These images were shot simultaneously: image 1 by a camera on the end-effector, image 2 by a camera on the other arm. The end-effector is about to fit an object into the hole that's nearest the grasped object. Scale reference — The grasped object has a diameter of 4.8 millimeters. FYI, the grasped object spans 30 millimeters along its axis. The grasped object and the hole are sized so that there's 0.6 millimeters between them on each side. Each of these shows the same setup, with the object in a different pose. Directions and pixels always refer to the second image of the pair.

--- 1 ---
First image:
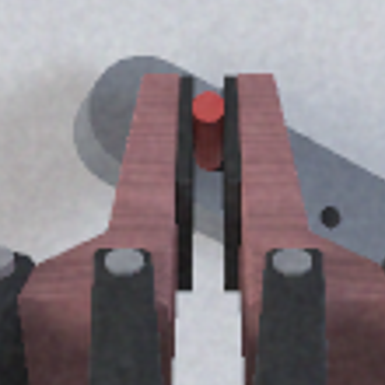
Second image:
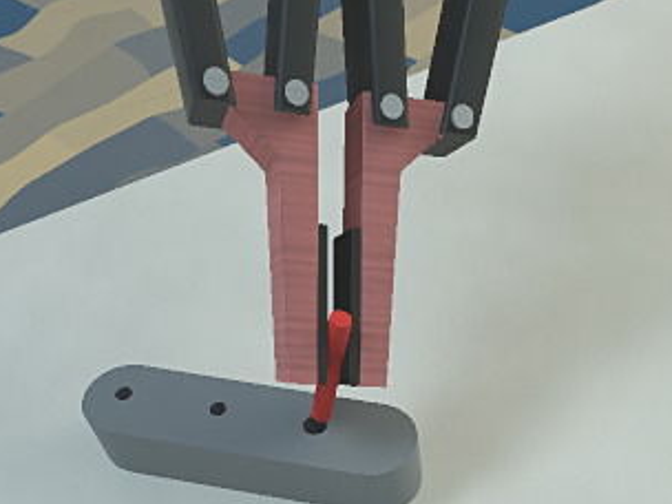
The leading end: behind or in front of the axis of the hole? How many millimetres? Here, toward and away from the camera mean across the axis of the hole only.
0.9 mm behind
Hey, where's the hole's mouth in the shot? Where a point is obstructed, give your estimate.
(315, 424)
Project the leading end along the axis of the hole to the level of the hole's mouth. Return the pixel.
(322, 420)

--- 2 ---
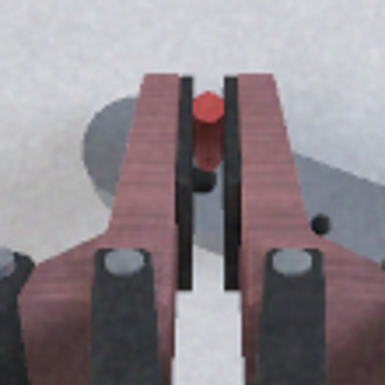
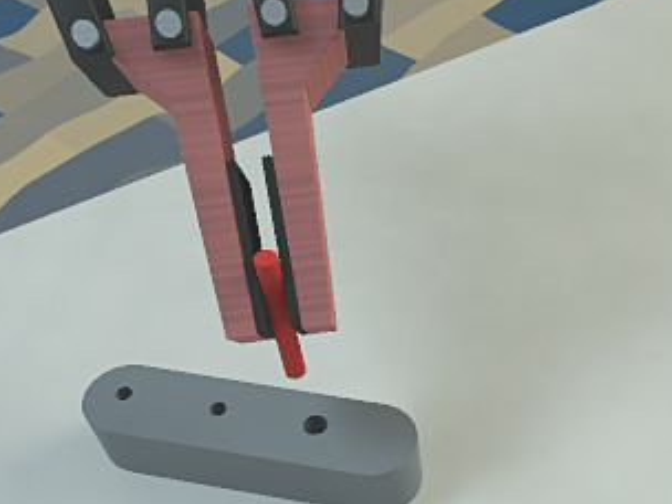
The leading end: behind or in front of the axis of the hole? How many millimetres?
1.1 mm behind
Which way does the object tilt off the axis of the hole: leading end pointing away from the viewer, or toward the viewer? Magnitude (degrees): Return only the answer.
2° toward
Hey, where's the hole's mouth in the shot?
(315, 424)
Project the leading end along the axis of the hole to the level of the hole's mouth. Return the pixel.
(309, 422)

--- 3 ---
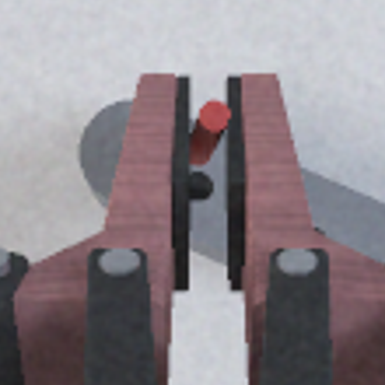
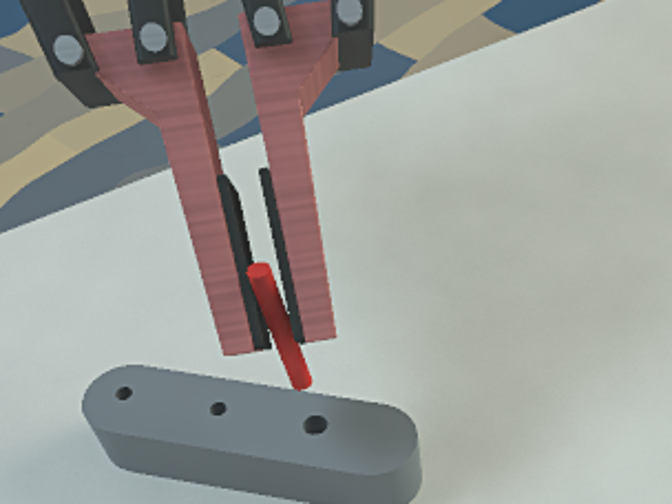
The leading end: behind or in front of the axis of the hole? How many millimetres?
2.2 mm in front
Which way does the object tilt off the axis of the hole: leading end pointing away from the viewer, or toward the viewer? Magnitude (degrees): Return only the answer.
5° toward
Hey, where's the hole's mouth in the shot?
(315, 424)
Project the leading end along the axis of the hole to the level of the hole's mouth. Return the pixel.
(315, 432)

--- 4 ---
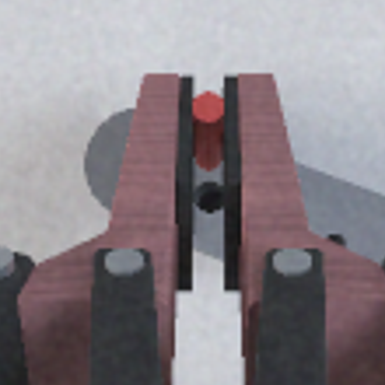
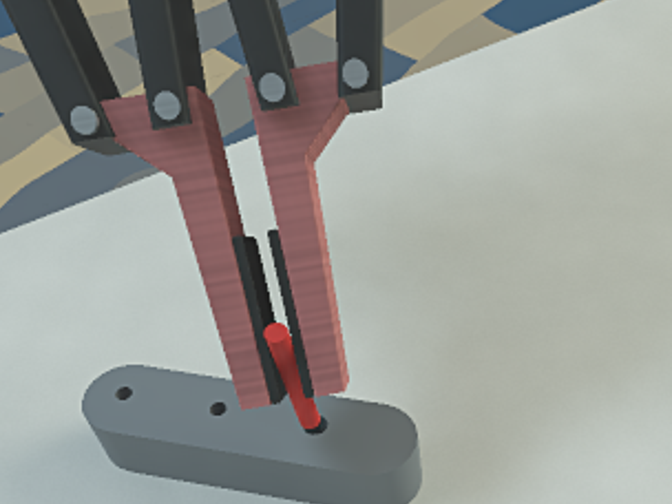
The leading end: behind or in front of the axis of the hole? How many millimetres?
5.9 mm in front
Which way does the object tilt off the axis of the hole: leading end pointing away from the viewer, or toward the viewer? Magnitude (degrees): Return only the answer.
5° away
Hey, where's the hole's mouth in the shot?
(315, 424)
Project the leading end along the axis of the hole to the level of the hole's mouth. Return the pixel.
(316, 444)

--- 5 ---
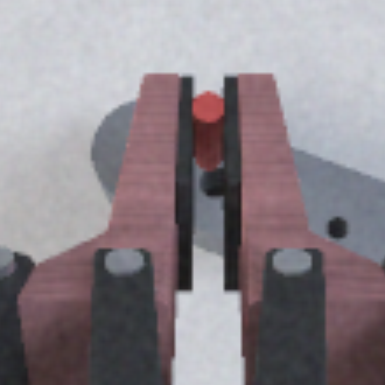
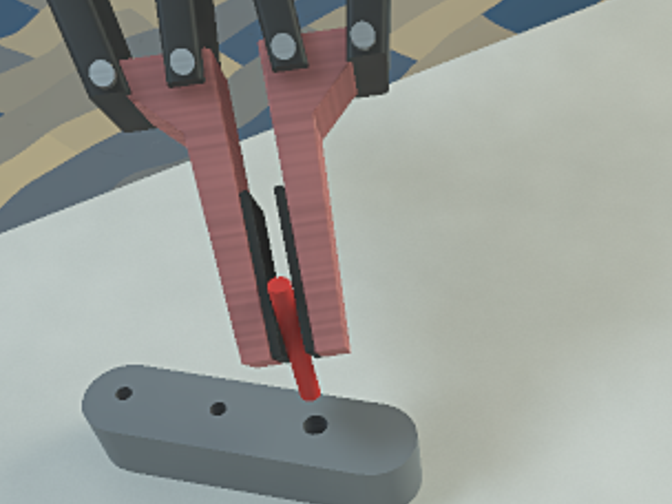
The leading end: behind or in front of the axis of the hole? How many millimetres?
1.1 mm in front
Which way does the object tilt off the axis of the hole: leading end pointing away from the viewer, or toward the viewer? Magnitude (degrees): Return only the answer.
4° toward
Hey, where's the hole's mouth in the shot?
(315, 424)
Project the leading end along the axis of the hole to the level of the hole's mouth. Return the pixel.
(319, 427)
